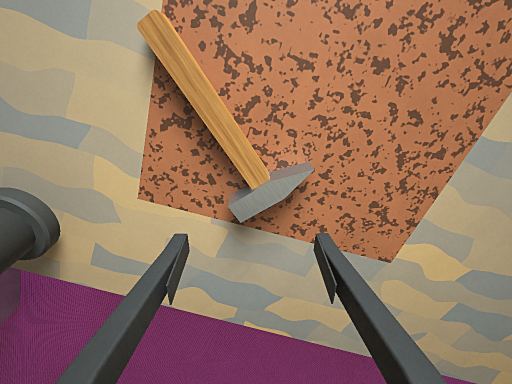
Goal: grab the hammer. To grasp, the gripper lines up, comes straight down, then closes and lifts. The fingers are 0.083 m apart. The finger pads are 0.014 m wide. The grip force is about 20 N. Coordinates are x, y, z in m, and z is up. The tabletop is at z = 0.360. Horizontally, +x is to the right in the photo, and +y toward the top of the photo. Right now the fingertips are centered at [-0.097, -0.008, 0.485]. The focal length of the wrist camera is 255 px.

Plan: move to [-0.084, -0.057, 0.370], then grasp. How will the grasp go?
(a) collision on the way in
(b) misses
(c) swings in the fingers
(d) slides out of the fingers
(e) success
d

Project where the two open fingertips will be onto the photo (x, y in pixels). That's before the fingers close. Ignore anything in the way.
[227, 214] and [299, 214]

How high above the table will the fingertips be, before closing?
0.010 m
